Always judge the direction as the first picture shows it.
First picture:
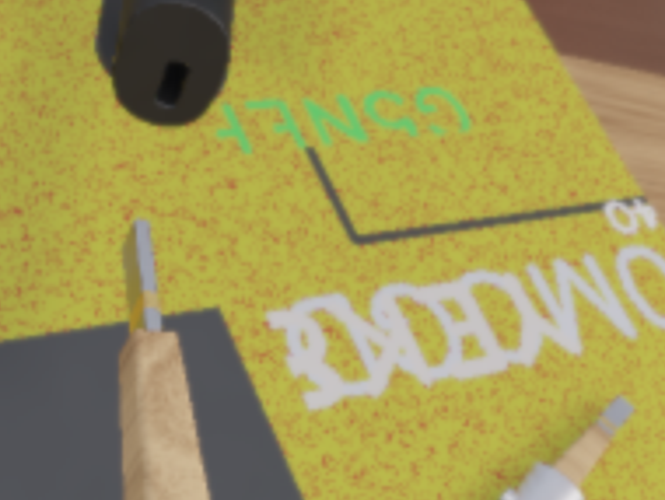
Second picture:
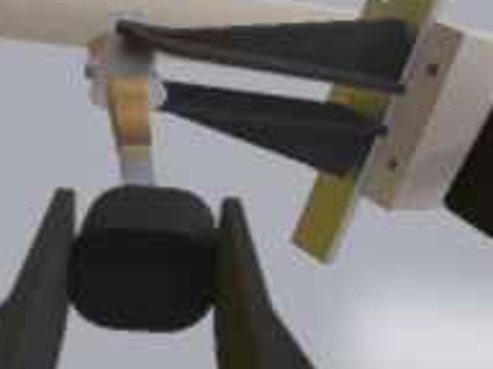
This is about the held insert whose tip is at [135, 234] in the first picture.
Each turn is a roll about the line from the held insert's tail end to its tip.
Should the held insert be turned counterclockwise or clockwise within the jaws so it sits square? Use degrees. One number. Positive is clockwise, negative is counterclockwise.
-18
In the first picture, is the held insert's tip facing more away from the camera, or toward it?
Away
